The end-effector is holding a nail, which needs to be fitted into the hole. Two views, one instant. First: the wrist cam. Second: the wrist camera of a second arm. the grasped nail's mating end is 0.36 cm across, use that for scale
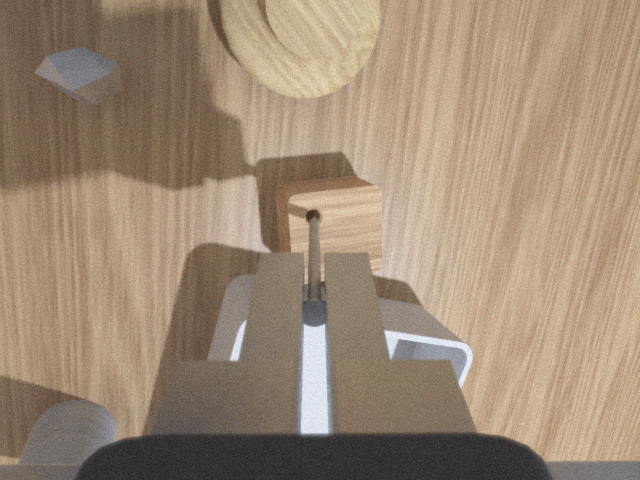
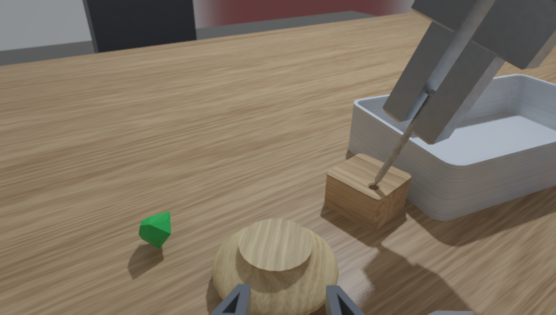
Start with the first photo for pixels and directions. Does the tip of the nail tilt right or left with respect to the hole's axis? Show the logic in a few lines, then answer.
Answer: Tip at (314, 217)
50 mm back along its center line: (314, 296)
If it were straight, that would be at (368, 264)
The difference has a component of 50.9 px left
At about 3.64 px/mm, that's 50.9 / 3.64 = 14.0 mm
Its rear end leans asin(14.0 / 50) = 16° that way, so its tip points right
=> Right
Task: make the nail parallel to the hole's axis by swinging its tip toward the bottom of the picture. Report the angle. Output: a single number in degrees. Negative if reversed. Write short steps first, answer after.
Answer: Tip at (314, 217)
50 mm back along its center line: (314, 296)
If it were straight, that would be at (368, 264)
The difference has a component of 30.2 px toward the bottom of the picture
At about 3.55 px/mm, that's 30.2 / 3.55 = 8.5 mm
Its rear end leans asin(8.5 / 50) = 10° that way, so its tip points toward the top of the picture
=> 10
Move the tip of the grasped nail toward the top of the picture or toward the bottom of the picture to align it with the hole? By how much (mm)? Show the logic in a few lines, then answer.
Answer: Tip at (314, 217), hole at (313, 217)
Gap along the axis ≈ 0.2 mm
Pushed straight in, it lands at (314, 217)
Its miss has a component of 0.0 px toward the top of the picture
Scale that way ≈ 2.7 px/mm
Offset = 0.0 / 2.7 = 0.0 mm
=> 0.0 mm
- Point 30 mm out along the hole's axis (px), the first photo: (341, 241)
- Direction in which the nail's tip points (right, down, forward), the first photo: [-0.01, -0.46, 0.89]
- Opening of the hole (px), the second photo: (373, 186)
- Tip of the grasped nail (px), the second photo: (373, 185)
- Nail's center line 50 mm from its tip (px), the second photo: (424, 107)
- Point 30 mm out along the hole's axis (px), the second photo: (382, 136)
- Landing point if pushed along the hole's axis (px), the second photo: (373, 186)
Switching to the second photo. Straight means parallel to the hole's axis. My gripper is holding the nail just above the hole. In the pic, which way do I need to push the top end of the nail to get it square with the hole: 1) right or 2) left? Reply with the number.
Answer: 2
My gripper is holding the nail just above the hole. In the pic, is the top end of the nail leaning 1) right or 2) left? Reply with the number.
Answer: 1
